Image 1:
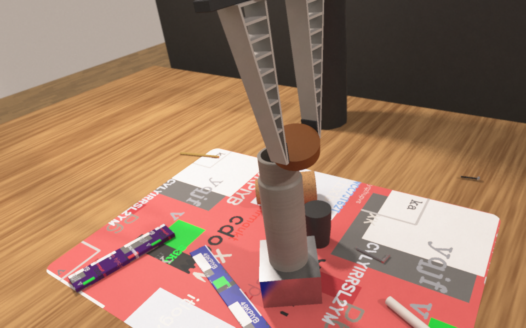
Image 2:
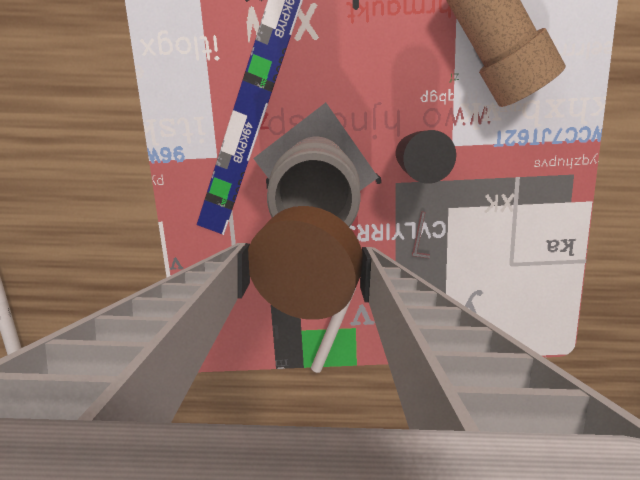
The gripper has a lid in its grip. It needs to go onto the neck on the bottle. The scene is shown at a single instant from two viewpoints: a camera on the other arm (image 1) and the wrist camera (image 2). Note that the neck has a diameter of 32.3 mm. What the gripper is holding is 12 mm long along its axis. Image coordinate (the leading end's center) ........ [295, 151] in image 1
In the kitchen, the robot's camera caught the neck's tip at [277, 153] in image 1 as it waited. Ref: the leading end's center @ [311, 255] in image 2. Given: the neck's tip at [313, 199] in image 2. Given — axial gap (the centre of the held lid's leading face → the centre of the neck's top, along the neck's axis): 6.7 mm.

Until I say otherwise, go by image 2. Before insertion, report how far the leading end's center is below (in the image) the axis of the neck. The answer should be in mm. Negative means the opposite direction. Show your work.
Leading end at [311, 255], neck at [313, 199]
Gap along the axis ≈ 6.7 mm
Pushed straight on, it lands at [311, 249]
Its miss has a component of 50.6 px toward the bottom of the picture
Scale that way ≈ 2.8 px/mm
Offset = 50.6 / 2.8 = 18.1 mm
So: 18.1
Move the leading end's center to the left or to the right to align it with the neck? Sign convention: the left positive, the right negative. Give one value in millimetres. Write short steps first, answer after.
Leading end at [311, 255], neck at [313, 199]
Gap along the axis ≈ 6.7 mm
Pushed straight on, it lands at [311, 249]
Its miss has a component of 2.5 px to the left
Scale that way ≈ 2.87 px/mm
Offset = 2.5 / 2.87 = 0.9 mm
So: -0.9
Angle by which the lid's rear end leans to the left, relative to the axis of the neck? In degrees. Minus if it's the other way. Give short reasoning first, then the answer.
Leading end at [311, 255]
10 mm back along its center line: [301, 270]
If it were straight, that would be at [310, 264]
The difference has a component of 9.4 px to the left
At about 3.15 px/mm, that's 9.4 / 3.15 = 3.0 mm
Its rear end leans asin(3.0 / 10) = 17° that way, so its leading end points to the right
So: 17
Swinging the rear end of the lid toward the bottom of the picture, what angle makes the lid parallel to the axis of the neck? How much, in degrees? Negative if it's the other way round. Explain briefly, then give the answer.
Leading end at [311, 255]
10 mm back along its center line: [301, 270]
If it were straight, that would be at [310, 264]
The difference has a component of 6.4 px toward the bottom of the picture
At about 2.99 px/mm, that's 6.4 / 2.99 = 2.1 mm
Its rear end leans asin(2.1 / 10) = 12° that way, so its leading end points toward the top of the picture
So: -12
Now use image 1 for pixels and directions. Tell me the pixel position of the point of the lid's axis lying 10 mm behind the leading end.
[295, 143]
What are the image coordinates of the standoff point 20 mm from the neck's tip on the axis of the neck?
[274, 130]
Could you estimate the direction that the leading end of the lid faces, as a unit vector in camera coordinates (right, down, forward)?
[0.11, 0.61, 0.79]
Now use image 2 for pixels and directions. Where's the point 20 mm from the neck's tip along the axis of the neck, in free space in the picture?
[312, 210]
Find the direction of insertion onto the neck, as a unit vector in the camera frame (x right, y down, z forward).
[0.00, -0.26, 0.97]
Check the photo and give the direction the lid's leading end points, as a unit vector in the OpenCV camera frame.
[0.30, -0.45, 0.84]
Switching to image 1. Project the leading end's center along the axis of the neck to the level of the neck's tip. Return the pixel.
[296, 159]
